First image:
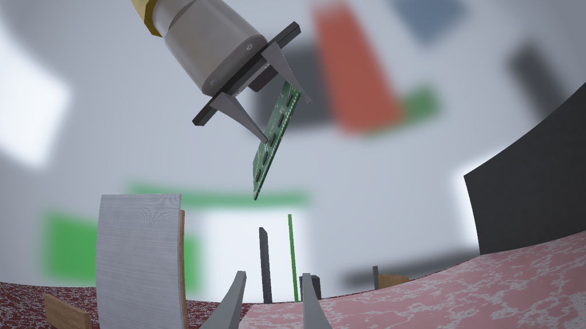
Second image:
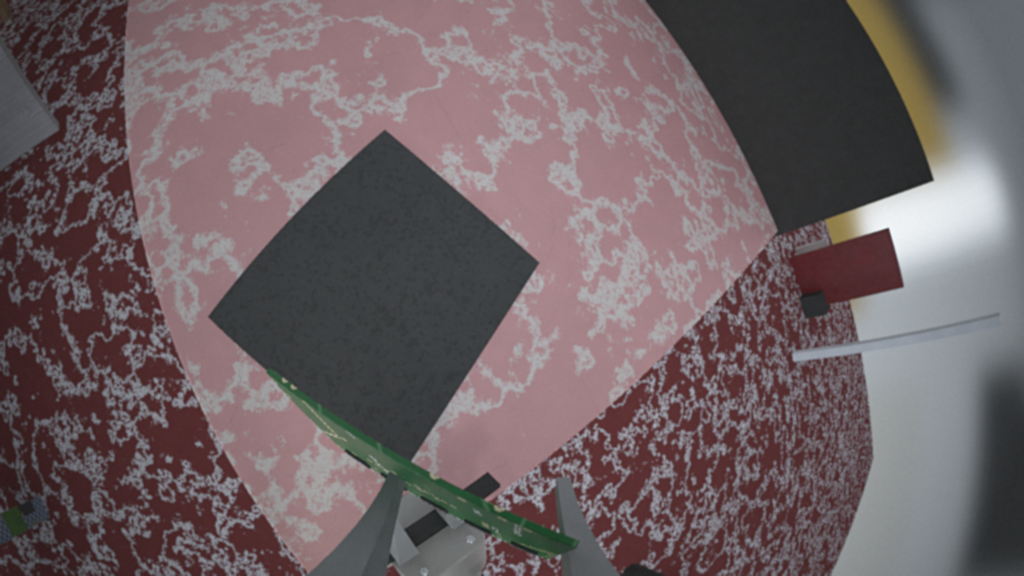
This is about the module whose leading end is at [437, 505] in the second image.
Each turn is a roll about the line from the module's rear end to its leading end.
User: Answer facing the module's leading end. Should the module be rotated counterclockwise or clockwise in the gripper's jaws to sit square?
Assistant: Clockwise
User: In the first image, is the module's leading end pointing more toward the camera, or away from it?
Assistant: Toward
